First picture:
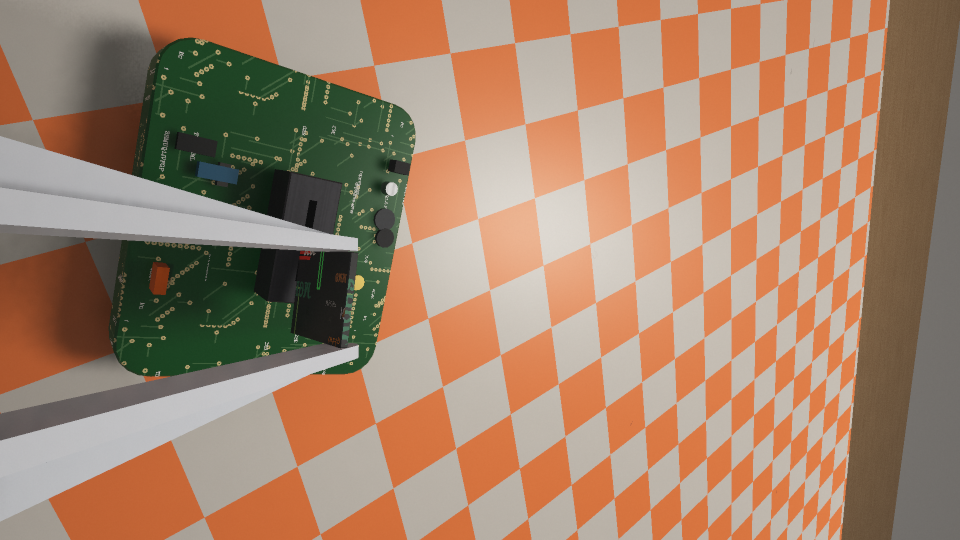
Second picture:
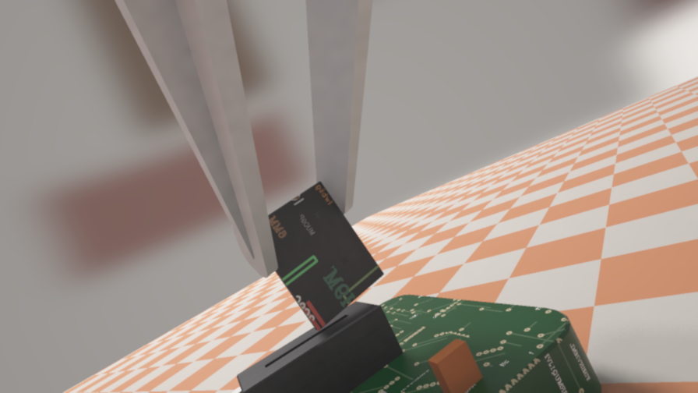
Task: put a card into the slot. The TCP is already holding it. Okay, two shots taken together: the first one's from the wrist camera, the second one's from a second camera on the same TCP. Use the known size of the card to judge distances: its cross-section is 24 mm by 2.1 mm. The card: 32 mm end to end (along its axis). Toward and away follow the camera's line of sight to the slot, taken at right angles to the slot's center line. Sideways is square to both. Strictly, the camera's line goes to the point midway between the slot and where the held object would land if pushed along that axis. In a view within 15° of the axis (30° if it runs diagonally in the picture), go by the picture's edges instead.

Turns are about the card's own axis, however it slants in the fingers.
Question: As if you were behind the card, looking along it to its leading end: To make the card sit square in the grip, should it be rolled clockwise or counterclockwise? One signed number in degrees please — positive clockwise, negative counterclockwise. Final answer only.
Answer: -6
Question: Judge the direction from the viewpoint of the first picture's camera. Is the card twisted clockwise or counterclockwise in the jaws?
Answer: Clockwise
